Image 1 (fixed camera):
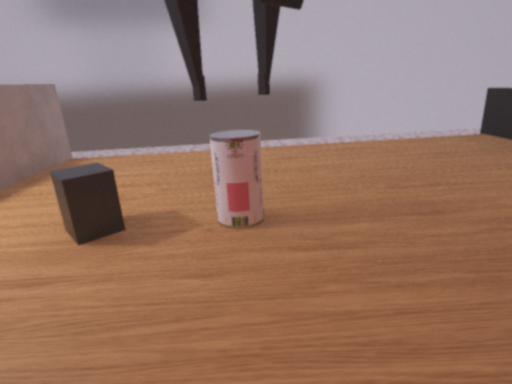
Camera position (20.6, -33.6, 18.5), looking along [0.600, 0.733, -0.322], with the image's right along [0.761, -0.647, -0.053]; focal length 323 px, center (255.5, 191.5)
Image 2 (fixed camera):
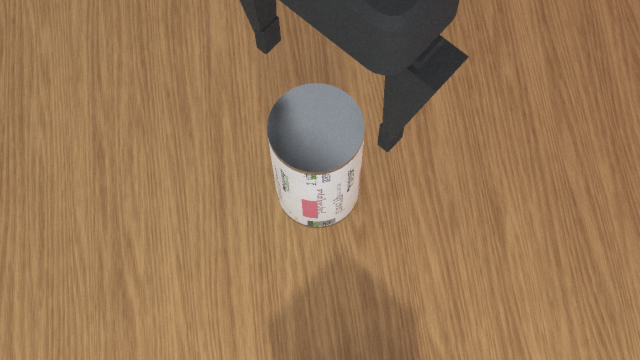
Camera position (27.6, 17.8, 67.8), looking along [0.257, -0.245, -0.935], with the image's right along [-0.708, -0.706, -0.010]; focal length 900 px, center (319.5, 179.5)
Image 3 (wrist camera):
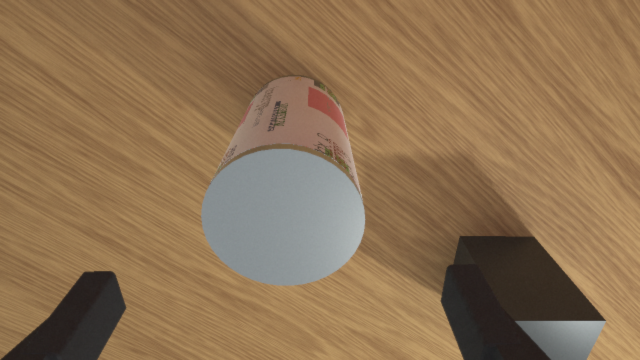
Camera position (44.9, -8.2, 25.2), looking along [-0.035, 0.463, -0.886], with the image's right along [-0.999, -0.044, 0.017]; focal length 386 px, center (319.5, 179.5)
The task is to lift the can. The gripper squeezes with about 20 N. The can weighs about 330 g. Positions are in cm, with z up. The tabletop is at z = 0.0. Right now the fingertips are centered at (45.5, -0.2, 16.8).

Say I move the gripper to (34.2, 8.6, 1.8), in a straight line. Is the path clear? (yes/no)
no

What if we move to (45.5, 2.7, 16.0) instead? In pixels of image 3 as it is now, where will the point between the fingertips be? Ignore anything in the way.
(284, 336)

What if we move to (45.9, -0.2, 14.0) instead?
(276, 231)
